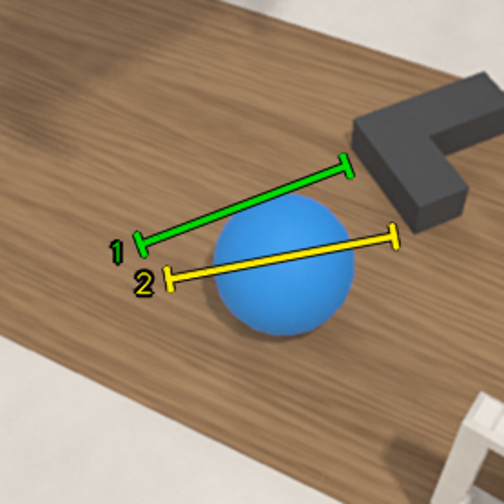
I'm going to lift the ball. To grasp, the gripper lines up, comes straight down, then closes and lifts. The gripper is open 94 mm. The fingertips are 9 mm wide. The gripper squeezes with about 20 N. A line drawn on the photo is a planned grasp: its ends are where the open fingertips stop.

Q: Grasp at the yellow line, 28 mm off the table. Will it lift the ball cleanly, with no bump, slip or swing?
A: Yes
